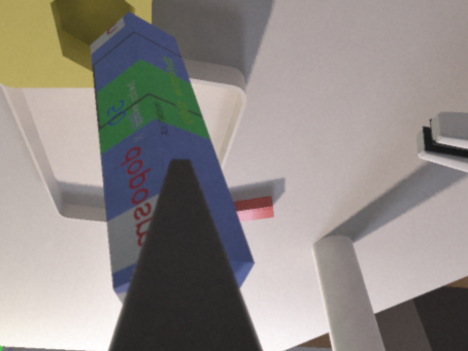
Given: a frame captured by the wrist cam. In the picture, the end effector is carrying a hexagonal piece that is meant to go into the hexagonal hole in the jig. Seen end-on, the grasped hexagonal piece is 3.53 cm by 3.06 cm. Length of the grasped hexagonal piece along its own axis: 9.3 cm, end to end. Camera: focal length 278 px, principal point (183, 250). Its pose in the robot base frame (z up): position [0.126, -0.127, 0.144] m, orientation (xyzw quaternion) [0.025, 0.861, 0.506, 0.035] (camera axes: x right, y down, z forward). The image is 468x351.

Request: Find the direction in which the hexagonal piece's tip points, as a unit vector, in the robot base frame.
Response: [0.23, -0.05, -0.97]

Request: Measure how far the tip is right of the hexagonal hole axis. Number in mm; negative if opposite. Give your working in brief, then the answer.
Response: Tip at (136, 66), hexagonal hole at (97, 32)
Gap along the axis ≈ 24.3 mm
Pushed straight in, it lands at (129, 34)
Its miss has a component of 31.6 px right
Scale that way ≈ 2.39 px/mm
Offset = 31.6 / 2.39 = 13.2 mm
Final answer: 13.2

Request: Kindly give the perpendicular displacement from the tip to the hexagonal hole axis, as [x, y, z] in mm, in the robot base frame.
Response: [12.6, -2.7, 3.1]

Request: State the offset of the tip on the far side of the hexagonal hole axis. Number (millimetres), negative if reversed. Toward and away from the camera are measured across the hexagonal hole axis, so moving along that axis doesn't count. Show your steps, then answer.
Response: Tip at (136, 66), hexagonal hole at (97, 32)
Gap along the axis ≈ 24.3 mm
Pushed straight in, it lands at (129, 34)
Its miss has a component of 3.9 px farther from the camera
Scale that way ≈ 2.76 px/mm
Offset = 3.9 / 2.76 = 1.4 mm
Final answer: 1.4

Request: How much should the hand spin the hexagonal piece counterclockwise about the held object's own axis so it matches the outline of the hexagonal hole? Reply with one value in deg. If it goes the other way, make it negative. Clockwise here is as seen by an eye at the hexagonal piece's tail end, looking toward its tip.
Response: -6

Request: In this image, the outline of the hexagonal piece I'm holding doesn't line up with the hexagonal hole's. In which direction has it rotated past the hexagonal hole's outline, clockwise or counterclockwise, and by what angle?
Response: Counterclockwise, 6°.

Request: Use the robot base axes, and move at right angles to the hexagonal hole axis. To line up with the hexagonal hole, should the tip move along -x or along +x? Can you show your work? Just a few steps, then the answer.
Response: Move right ≈ -13.2 mm, along [-0.97, 0.10, -0.24]
Move farther from the camera ≈ -1.4 mm, along [0.11, 0.99, -0.02]
x: -13.2 × -0.97 + -1.4 × 0.11 = 12.6 mm
Final answer: +x
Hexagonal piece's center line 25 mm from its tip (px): (145, 108)
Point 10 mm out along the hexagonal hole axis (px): (98, 45)
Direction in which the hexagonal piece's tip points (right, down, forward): [-0.20, -0.87, 0.45]
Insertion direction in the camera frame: [-0.20, -0.87, 0.45]
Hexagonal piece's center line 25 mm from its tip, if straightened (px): (145, 108)
